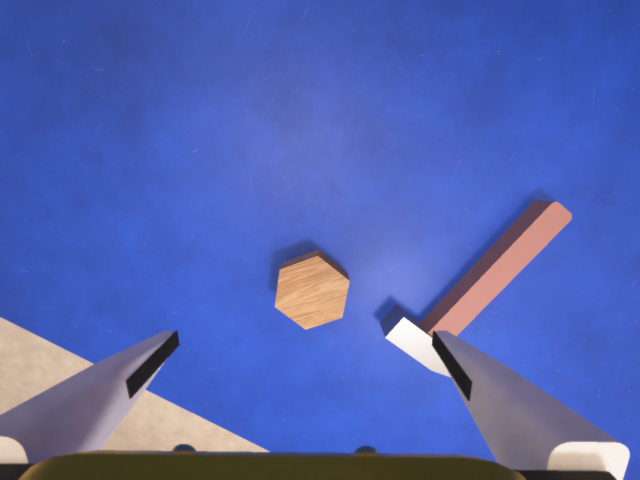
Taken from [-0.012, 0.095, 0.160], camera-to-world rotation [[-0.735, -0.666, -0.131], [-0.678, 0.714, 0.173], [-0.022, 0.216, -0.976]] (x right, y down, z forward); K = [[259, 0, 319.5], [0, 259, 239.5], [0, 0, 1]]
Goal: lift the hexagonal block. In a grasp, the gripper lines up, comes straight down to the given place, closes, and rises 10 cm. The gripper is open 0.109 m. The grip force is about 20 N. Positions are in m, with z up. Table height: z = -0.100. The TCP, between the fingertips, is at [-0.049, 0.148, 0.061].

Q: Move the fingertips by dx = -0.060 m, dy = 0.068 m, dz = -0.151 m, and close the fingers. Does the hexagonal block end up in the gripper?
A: No

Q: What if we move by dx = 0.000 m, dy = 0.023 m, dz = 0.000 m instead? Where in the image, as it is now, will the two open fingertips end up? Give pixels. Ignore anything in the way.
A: [148, 370] and [392, 371]

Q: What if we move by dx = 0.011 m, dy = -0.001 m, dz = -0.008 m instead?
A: [169, 311] and [409, 311]

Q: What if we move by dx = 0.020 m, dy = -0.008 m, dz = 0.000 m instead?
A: [150, 295] and [413, 294]
